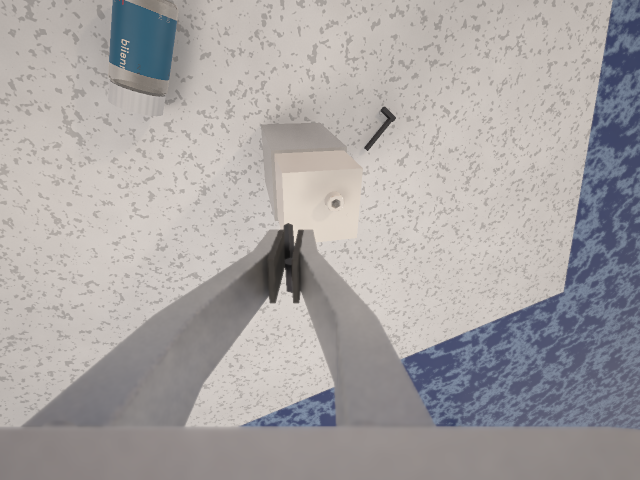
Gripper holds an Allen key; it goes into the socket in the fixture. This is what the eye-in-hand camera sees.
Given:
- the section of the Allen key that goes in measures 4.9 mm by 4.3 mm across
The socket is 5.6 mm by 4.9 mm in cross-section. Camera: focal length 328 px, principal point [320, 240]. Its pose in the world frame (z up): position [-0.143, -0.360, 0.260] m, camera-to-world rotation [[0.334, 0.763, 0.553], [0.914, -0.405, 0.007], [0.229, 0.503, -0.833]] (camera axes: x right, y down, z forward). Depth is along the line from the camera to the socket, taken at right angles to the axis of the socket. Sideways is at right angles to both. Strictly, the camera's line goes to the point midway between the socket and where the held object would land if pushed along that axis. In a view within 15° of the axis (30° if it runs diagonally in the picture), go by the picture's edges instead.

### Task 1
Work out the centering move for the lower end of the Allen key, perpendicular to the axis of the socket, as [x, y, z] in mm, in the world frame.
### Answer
[7.3, 26.5, 0.0]
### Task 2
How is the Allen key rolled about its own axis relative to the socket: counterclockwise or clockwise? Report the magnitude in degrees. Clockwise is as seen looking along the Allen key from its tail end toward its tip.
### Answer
Hard to tell from this view: somewhere between 24° clockwise and 4° counterclockwise. I'd look again from closer, or from another side.
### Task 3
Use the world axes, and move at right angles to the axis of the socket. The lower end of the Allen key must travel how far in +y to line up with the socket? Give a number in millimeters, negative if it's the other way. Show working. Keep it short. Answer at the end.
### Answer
Move right ≈ 26.2 mm, along [-0.04, 1.00, 0.00]
Move away from the camera ≈ 8.4 mm, along [1.00, 0.04, 0.00]
y: 26.2 × 1.0 + 8.4 × 0.04 = 26.5 mm
Answer: 26.5
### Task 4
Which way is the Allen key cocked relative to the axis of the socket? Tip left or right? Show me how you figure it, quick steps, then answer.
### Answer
Tip at [288, 227]
30 mm back along its center line: [290, 263]
If it were straight, that would be at [299, 263]
The difference has a component of 8.3 px left
At about 2.54 px/mm, that's 8.3 / 2.54 = 3.3 mm
Its tail end leans asin(3.3 / 30) = 6° that way, so its tip points right
Answer: Right
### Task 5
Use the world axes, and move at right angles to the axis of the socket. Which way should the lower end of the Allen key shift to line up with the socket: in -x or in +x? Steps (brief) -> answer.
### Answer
Move right ≈ 26.2 mm, along [-0.04, 1.00, 0.00]
Move away from the camera ≈ 8.4 mm, along [1.00, 0.04, 0.00]
x: 26.2 × -0.04 + 8.4 × 1.0 = 7.4 mm
Answer: +x
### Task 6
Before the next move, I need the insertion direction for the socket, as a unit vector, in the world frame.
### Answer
[0.00, 0.00, -1.00]
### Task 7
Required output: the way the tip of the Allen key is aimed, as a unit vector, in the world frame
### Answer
[0.04, 0.11, -0.99]
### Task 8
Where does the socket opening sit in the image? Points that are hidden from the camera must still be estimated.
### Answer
[335, 203]
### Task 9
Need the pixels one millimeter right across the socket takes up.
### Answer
1.9
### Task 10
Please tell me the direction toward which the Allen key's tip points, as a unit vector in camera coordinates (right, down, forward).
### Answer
[-0.11, -0.51, 0.85]
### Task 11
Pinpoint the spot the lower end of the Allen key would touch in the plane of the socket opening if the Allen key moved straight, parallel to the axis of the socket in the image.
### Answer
[283, 213]
